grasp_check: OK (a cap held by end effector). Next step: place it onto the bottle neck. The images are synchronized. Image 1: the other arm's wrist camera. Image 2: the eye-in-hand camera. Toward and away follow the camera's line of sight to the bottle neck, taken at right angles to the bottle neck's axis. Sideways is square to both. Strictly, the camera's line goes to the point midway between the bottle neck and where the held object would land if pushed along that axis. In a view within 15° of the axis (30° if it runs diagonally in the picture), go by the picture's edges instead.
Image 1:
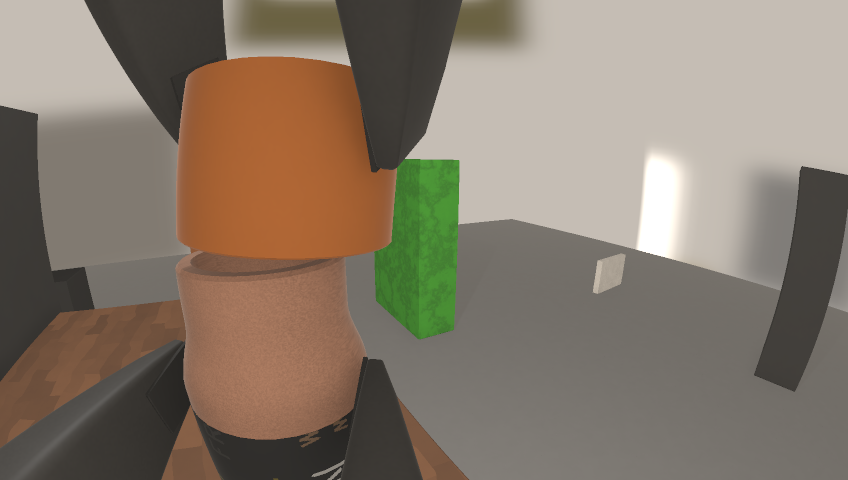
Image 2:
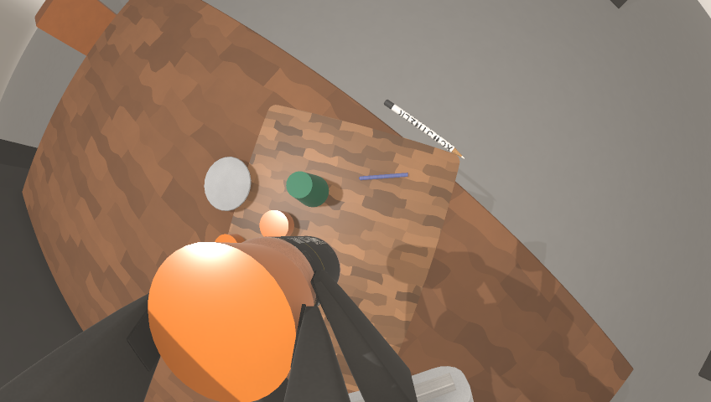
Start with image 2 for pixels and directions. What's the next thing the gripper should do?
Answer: Tilt the cap's back end 5.0° away from the camera, pivoting on its leading end. Shift the cap 4.0 mm up in the image and 6.4 mm away from the camera. Then guide it straight on.
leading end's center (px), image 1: [284, 233]
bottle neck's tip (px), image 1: [259, 253]
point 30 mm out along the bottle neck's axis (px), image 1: [256, 97]
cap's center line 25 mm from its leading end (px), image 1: [294, 92]
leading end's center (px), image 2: [251, 306]
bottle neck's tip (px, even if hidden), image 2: [236, 299]
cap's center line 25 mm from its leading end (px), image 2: [213, 327]
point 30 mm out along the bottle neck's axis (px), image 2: [178, 323]
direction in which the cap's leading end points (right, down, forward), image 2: [0.02, 0.15, 0.99]
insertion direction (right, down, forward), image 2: [0.10, 0.12, 0.99]
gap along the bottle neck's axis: 4.3 mm
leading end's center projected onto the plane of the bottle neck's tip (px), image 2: [257, 303]
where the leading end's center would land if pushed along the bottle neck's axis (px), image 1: [285, 257]
